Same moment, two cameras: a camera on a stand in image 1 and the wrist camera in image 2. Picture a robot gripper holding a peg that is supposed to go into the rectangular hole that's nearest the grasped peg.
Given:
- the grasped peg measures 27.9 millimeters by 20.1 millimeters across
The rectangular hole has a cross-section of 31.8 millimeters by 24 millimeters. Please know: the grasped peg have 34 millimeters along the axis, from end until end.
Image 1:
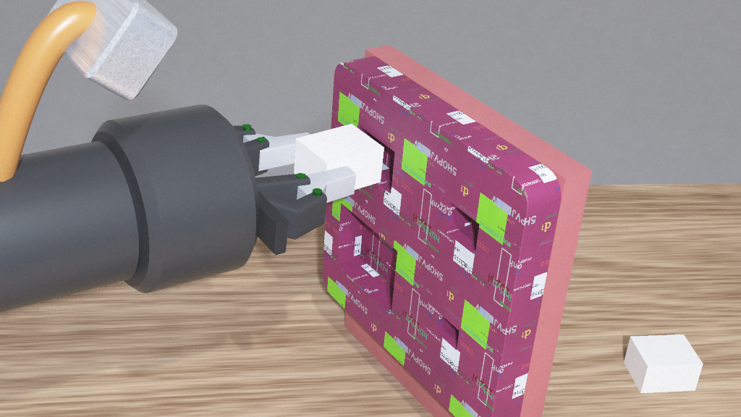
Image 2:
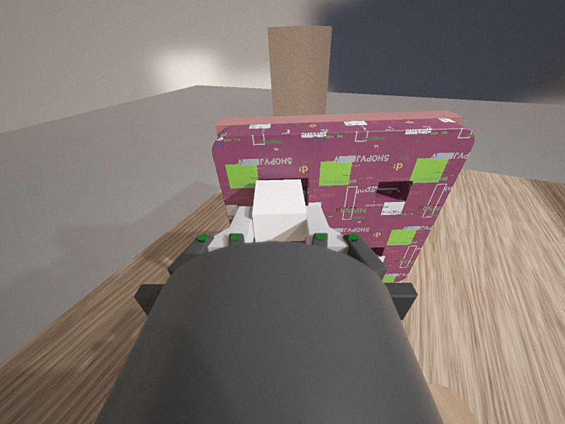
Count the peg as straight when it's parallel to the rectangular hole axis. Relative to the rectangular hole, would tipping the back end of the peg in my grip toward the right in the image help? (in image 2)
No
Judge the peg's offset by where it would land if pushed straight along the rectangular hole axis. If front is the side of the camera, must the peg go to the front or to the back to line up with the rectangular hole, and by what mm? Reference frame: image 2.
To the back, 3 mm.
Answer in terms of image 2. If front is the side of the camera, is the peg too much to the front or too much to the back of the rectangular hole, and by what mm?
Too much to the front, 3 mm.
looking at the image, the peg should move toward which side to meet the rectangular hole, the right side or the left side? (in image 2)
the right side
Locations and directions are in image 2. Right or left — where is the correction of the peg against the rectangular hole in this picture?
Right
